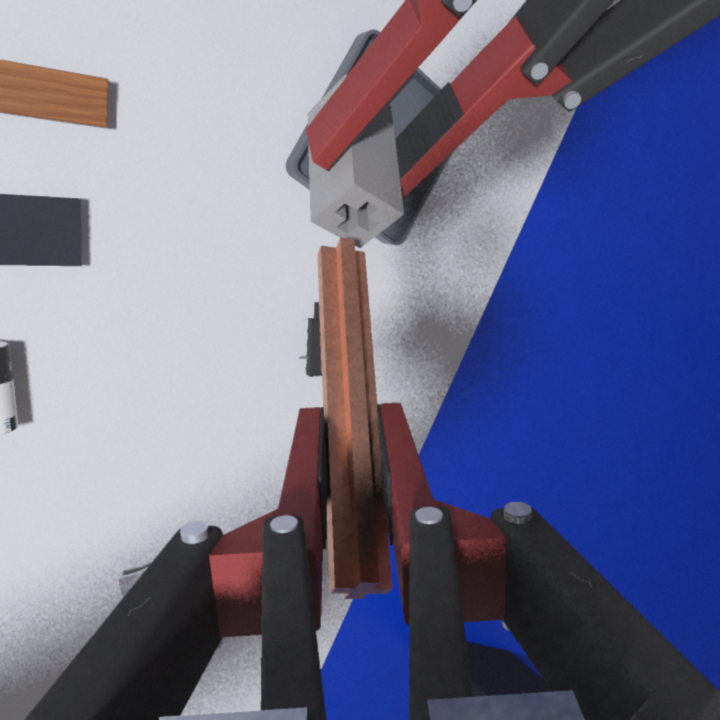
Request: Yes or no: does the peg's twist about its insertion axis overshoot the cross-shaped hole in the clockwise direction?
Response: No
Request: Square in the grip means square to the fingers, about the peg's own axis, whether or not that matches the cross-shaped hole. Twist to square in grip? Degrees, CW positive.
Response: -17°
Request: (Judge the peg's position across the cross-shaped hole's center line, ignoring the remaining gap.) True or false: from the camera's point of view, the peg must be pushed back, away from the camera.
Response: False
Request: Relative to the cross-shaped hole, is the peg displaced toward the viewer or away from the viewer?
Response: Away from the viewer
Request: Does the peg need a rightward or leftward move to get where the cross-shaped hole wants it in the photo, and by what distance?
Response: Rightward, 5.2 mm
